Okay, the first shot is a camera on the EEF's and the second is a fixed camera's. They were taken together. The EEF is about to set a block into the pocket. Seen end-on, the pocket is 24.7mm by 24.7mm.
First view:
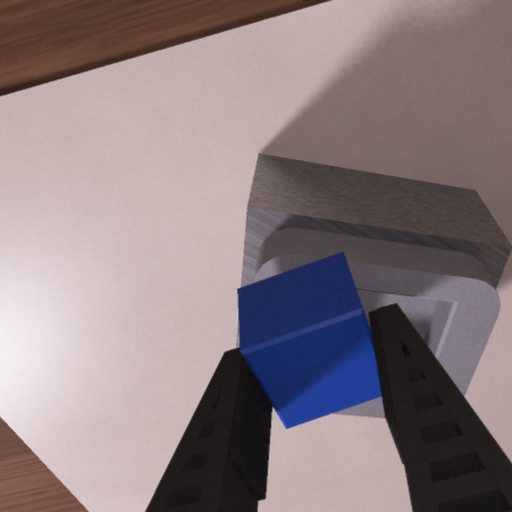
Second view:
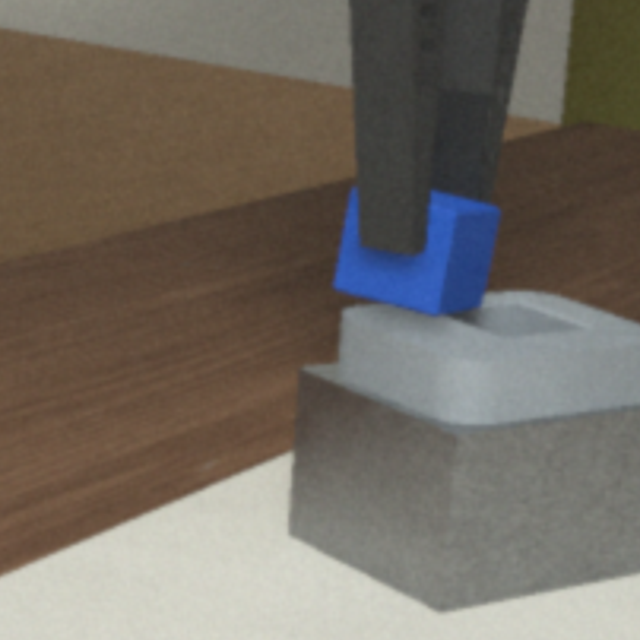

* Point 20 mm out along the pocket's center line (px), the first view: (403, 394)
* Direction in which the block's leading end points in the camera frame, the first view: [-0.20, -0.62, 0.76]

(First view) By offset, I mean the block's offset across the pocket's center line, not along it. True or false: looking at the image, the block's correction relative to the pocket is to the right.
True
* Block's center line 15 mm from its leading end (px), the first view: (317, 353)
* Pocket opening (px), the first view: (392, 339)
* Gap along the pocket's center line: 3.8 mm

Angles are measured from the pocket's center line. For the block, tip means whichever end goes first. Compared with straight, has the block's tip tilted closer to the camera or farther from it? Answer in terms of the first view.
Closer to the camera.

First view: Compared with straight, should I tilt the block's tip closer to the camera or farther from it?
Farther from the camera.
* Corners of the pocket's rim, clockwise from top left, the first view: (352, 290), (454, 303), (426, 381), (334, 372)
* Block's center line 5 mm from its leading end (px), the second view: (412, 276)
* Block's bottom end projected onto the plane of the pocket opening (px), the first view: (308, 301)

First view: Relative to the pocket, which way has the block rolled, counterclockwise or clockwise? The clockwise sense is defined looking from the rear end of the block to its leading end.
Counterclockwise

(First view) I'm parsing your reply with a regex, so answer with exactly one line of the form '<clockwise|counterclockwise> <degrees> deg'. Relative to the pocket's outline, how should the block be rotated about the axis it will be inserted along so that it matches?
clockwise 27.3 deg
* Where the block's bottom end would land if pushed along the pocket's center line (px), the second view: (407, 317)
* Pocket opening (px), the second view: (512, 318)
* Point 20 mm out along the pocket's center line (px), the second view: (520, 225)
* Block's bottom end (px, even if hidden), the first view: (308, 310)
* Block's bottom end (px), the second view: (408, 299)
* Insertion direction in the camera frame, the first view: [-0.08, -0.60, 0.79]

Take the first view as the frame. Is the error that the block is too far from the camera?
No
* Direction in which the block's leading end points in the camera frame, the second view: [-0.20, 0.95, 0.23]
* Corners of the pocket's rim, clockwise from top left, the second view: (430, 309), (519, 300), (593, 327), (504, 337)

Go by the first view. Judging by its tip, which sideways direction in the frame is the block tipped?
Left

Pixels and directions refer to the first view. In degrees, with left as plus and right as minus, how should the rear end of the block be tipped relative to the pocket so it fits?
+6.6°

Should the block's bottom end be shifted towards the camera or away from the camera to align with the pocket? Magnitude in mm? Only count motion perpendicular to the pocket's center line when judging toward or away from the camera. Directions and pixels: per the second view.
Away, 7.9 mm
